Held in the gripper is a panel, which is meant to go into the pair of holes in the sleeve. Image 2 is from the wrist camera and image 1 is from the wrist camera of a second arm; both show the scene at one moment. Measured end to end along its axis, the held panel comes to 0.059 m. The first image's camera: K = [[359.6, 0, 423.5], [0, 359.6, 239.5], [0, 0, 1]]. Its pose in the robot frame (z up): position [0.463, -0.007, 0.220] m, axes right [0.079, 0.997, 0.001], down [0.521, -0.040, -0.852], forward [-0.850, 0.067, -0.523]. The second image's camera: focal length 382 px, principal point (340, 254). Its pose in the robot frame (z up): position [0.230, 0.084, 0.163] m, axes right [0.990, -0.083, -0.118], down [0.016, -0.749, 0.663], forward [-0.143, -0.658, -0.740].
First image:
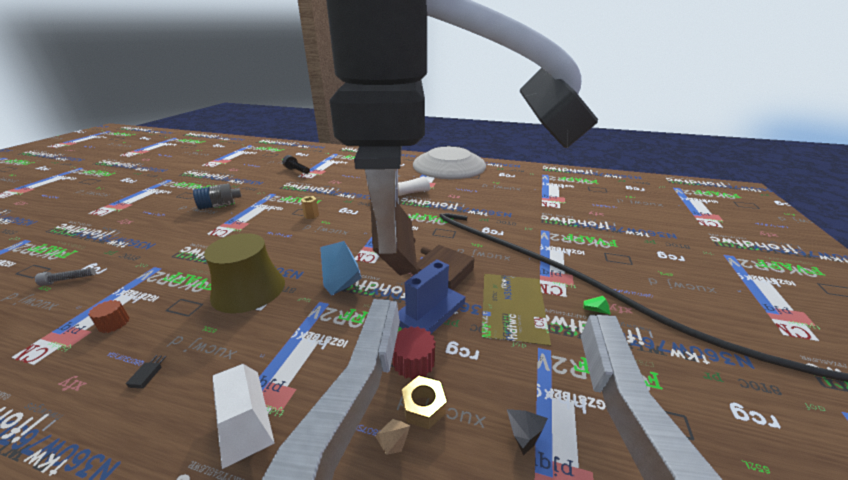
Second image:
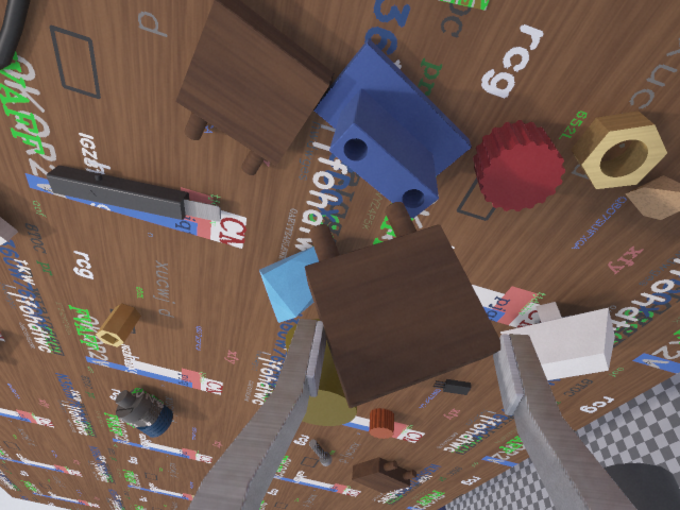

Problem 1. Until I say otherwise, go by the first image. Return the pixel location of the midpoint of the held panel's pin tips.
(413, 255)

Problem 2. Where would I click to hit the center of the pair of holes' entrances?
(427, 273)

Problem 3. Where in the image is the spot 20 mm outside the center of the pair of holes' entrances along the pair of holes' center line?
(427, 252)

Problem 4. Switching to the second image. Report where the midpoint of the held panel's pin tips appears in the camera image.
(356, 217)

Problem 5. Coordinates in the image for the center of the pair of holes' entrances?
(385, 175)

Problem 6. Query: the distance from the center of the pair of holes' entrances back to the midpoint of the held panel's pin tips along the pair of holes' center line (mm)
11.1 mm

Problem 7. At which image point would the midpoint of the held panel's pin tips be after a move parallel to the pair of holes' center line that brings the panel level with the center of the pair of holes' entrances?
(359, 200)

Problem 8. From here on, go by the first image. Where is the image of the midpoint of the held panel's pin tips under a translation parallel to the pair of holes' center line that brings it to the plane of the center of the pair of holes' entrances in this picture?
(413, 266)

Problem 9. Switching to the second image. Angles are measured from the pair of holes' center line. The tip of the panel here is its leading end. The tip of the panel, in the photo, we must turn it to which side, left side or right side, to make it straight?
right

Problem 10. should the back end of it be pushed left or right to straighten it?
left

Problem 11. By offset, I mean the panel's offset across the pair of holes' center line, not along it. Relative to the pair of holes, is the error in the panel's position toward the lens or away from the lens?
Away from the lens

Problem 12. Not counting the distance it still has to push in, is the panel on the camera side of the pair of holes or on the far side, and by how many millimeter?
On the far side, 11.7 mm.

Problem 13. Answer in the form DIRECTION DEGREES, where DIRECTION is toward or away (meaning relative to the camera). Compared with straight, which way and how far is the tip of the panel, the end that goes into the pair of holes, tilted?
toward 24

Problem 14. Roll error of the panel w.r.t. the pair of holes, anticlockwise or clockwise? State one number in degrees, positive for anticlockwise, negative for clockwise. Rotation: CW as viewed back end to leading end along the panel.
42

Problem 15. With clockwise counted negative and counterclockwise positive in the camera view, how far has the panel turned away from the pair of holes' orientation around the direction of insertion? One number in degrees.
+42°

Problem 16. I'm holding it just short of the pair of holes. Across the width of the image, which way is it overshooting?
To the left.

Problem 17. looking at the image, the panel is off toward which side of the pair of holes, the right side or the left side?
the left side
